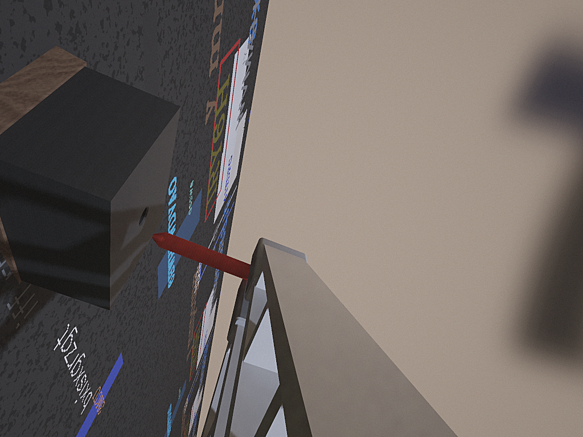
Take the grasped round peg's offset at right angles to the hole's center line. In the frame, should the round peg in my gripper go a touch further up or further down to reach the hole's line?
up
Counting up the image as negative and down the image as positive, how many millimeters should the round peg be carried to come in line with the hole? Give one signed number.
-4.2 mm
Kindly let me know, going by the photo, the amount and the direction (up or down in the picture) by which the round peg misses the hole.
Down, 4.2 mm
